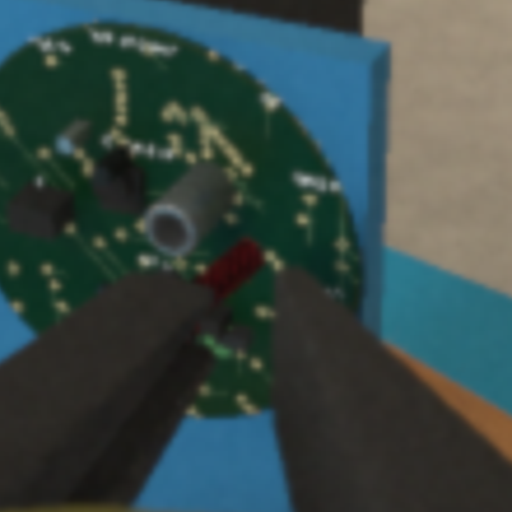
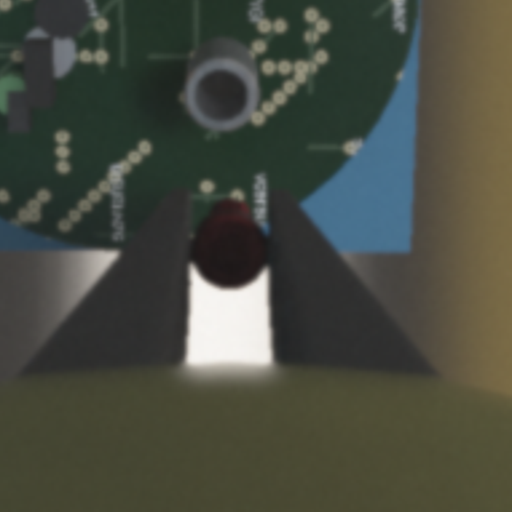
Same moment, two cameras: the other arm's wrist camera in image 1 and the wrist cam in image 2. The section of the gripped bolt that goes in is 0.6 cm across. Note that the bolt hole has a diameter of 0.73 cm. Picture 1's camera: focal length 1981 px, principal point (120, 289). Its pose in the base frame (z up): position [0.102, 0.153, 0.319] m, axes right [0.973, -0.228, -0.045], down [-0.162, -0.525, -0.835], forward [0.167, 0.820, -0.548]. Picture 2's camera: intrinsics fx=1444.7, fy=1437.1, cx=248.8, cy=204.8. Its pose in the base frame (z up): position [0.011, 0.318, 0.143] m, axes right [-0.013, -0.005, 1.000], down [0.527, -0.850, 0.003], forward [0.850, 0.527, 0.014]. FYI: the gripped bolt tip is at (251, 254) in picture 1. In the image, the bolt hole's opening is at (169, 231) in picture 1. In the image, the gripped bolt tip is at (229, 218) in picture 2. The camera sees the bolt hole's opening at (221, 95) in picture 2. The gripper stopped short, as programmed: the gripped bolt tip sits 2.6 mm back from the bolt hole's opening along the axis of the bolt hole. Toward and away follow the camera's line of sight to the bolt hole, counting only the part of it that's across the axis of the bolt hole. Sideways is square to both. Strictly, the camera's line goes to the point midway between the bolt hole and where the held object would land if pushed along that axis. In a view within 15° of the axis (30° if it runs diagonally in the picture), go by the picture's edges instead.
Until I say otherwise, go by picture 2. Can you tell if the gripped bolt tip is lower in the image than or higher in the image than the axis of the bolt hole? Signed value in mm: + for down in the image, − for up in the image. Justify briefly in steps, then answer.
Tip at (229, 218), bolt hole at (221, 95)
Gap along the axis ≈ 2.6 mm
Pushed straight in, it lands at (229, 212)
Its miss has a component of 117.1 px down in the image
Scale that way ≈ 7.08 px/mm
Offset = 117.1 / 7.08 = 16.5 mm
Final answer: 16.5

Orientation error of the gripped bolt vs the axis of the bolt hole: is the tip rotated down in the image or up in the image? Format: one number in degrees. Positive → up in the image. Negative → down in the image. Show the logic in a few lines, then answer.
Tip at (229, 218)
20 mm back along its center line: (229, 243)
If it were straight, that would be at (229, 266)
The difference has a component of 22.2 px up in the image
At about 7.7 px/mm, that's 22.2 / 7.7 = 2.9 mm
Its back end leans asin(2.9 / 20) = 8° that way, so its tip points down in the image
Final answer: -8

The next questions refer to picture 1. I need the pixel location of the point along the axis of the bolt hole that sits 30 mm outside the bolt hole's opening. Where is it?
(84, 322)

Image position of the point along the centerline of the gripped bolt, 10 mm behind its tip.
(217, 282)

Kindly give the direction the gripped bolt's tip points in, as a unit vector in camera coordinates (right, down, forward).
[0.59, -0.46, 0.66]

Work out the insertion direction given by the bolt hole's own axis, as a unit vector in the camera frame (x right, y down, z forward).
[0.47, -0.50, 0.73]

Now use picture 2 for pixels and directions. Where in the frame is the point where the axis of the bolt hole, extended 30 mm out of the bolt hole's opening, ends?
(219, 152)

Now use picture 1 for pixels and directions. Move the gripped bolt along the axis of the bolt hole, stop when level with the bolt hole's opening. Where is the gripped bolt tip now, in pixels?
(257, 247)

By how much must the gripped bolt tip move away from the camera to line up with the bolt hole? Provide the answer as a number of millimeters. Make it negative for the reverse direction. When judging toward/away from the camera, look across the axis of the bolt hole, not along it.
10.6

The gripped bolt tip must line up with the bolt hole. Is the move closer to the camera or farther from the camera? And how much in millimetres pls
10.6 mm farther
